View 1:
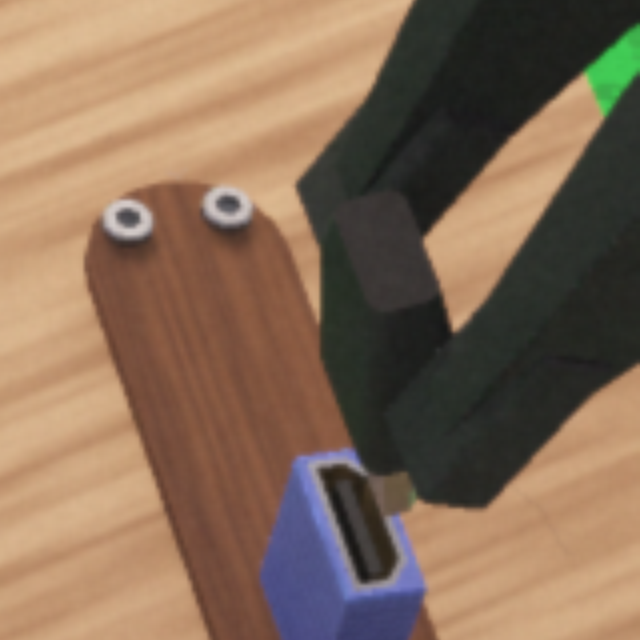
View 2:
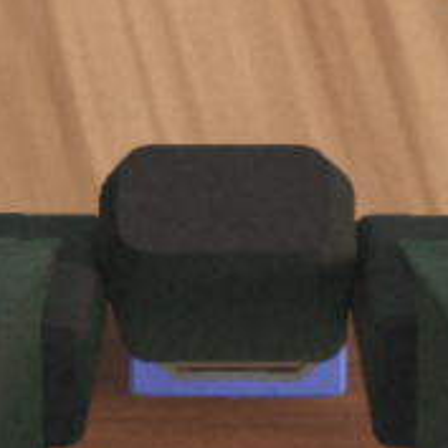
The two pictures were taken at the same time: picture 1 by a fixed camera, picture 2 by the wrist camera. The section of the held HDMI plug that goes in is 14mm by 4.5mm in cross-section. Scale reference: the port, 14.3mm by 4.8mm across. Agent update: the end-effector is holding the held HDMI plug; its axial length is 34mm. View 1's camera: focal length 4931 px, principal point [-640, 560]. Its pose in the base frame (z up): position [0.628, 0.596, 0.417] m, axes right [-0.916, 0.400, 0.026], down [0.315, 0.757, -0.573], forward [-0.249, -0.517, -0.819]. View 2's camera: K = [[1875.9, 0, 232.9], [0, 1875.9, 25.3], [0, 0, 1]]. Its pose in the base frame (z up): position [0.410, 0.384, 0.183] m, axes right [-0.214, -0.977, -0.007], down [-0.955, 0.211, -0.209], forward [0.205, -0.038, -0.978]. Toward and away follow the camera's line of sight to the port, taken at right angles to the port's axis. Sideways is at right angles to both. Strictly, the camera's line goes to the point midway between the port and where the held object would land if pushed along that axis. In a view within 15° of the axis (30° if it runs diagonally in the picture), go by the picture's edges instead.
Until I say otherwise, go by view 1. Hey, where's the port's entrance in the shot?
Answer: [360, 522]
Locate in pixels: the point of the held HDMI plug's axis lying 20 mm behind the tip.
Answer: [385, 339]
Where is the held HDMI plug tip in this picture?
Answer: [383, 455]
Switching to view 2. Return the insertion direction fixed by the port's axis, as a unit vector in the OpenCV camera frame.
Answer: [0.01, 0.21, 0.98]
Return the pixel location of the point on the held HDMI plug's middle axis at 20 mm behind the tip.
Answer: [230, 264]
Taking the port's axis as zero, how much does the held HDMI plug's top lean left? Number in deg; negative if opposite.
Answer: 1
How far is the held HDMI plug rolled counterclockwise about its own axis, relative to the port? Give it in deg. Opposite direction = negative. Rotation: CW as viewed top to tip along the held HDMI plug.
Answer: 0
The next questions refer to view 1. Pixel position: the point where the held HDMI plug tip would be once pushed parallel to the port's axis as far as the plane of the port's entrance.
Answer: [361, 522]
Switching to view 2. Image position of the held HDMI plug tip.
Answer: [236, 337]
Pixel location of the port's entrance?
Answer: [237, 343]
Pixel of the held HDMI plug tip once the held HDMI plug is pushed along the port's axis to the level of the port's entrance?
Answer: [237, 343]
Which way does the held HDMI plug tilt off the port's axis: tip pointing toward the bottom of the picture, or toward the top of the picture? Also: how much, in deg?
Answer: 11° down
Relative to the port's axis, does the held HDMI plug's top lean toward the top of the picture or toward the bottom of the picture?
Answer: up
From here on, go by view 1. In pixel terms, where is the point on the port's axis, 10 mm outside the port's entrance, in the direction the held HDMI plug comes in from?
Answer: [380, 462]
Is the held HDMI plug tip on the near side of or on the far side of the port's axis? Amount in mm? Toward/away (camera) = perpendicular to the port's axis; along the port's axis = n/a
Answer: 0.0 mm
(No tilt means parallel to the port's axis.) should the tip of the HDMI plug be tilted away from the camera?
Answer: no
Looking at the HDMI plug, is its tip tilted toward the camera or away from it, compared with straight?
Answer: away
